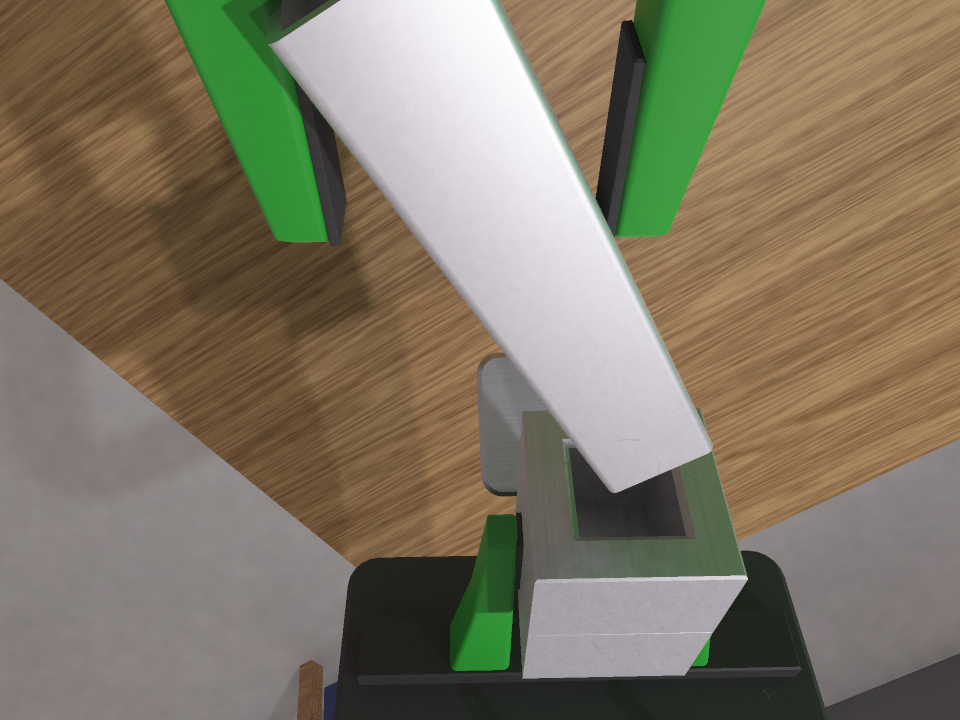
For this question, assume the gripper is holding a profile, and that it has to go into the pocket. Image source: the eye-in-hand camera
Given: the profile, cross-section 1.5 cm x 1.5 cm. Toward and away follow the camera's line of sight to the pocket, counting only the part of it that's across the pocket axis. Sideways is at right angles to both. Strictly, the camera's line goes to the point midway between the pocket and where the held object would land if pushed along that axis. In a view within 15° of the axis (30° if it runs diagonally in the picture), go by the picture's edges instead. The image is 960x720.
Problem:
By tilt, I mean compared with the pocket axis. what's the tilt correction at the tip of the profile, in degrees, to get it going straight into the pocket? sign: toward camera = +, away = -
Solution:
+12°
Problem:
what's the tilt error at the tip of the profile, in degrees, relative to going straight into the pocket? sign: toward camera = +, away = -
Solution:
-12°
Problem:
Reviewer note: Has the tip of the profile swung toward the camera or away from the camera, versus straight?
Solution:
The tip has swung 12° away from the camera.
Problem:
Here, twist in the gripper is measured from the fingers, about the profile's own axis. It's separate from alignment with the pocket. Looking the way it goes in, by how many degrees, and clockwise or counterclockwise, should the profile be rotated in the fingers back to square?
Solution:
It should be rotated 11° clockwise back to square.
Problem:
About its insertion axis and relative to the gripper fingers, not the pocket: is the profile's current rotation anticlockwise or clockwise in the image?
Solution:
anticlockwise
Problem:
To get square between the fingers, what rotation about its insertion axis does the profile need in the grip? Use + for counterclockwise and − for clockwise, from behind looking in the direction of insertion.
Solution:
-11°
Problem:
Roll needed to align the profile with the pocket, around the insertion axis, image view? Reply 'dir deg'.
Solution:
cw 10
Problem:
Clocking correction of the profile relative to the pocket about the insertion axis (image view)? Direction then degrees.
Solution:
CW 10 deg
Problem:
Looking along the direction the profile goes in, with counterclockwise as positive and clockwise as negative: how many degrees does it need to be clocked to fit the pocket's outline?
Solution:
-10°
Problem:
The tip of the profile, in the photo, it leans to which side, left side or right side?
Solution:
right
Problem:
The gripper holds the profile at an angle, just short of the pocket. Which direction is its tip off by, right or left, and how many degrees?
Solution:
Right, 24 degrees
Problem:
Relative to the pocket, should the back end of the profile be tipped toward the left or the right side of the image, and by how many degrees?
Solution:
Toward the right side, 24 degrees
